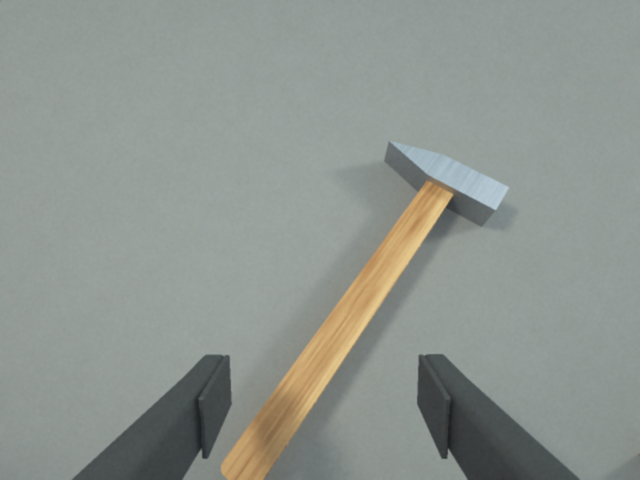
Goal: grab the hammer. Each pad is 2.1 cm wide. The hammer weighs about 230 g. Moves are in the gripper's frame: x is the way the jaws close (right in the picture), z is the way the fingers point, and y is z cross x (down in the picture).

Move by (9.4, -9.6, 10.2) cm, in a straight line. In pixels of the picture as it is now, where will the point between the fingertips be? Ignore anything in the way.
(465, 158)

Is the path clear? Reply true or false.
false
